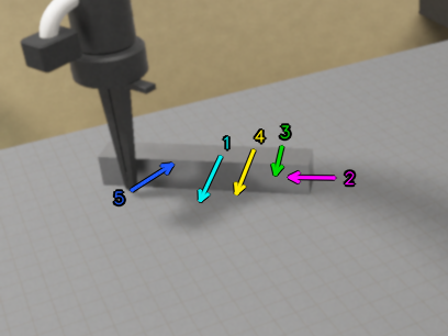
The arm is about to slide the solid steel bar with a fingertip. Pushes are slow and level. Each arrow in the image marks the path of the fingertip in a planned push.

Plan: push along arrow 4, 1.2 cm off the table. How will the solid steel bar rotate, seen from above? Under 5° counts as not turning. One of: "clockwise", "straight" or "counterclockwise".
clockwise
